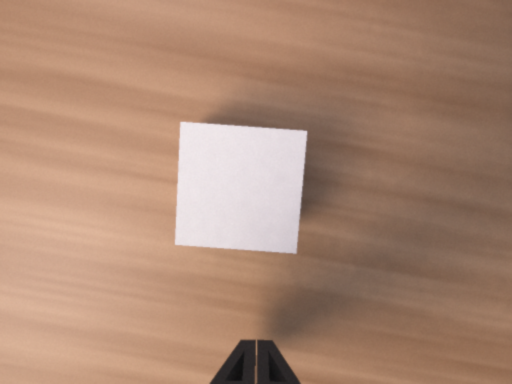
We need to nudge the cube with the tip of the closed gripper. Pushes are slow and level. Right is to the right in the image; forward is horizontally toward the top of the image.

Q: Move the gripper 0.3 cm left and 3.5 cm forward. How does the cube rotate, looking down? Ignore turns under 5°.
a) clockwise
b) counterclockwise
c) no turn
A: c

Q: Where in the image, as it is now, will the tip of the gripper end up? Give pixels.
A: (244, 219)

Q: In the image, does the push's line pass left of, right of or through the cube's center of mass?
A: Through it

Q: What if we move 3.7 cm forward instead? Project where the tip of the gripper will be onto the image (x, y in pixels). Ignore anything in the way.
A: (256, 211)
